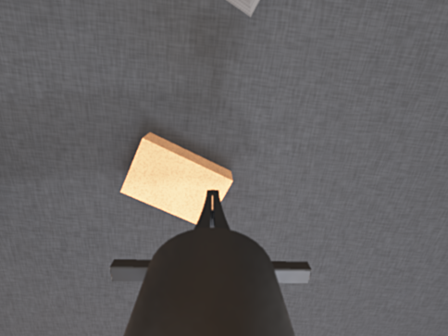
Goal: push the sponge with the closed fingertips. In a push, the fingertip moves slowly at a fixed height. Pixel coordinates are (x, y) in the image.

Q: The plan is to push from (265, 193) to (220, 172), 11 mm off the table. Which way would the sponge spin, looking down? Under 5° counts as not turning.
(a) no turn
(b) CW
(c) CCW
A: c
